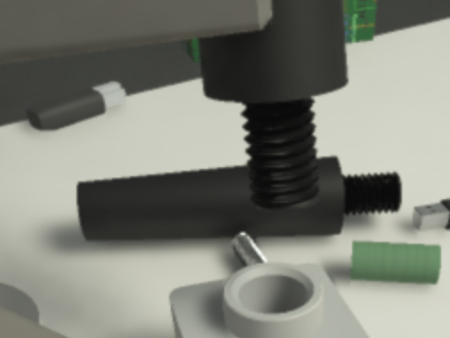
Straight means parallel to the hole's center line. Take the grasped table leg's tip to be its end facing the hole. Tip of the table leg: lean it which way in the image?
Left
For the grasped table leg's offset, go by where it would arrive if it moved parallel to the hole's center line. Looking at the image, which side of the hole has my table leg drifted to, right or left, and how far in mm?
Right, 3 mm
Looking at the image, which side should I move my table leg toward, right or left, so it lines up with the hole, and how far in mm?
Left, 3 mm
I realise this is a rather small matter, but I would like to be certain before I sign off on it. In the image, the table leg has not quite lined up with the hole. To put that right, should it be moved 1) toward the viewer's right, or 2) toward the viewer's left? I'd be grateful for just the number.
2
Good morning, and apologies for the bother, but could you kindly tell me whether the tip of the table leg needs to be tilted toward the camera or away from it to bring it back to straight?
Away
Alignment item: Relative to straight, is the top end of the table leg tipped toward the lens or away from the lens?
The top end is tipped 8° away from the lens.
